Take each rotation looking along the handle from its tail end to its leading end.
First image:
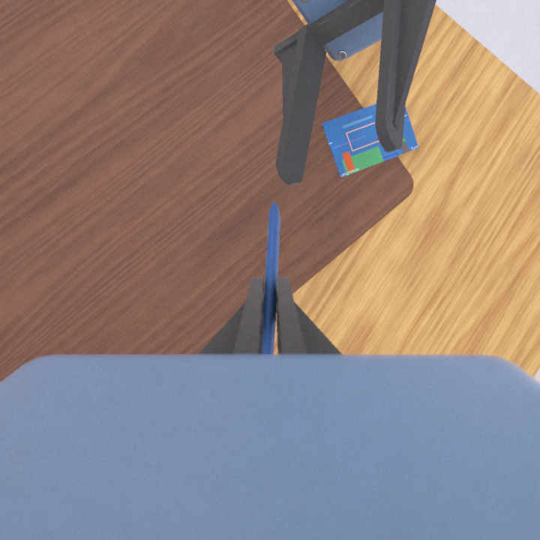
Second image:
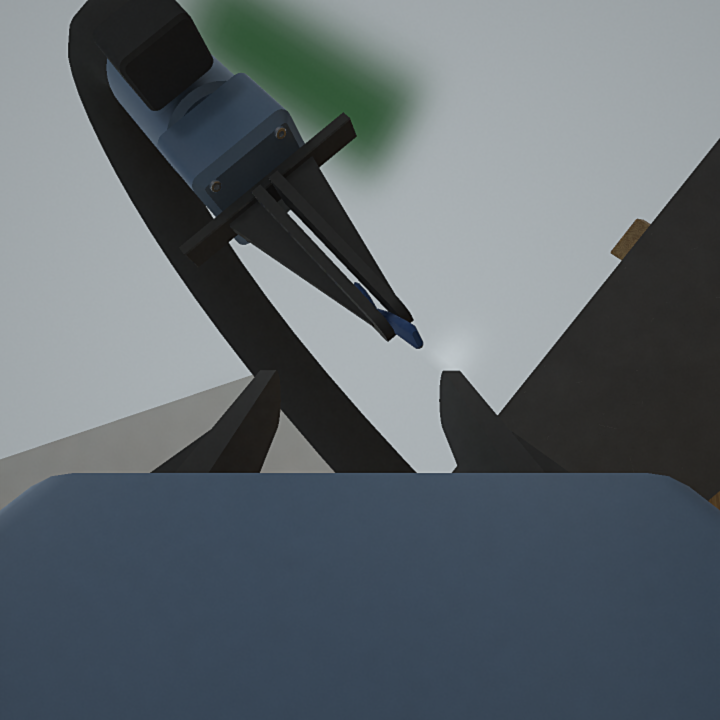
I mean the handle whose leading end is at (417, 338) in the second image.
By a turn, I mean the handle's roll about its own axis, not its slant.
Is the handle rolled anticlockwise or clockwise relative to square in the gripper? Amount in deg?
Anticlockwise, 12 deg

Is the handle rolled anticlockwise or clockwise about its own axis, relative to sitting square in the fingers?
Anticlockwise
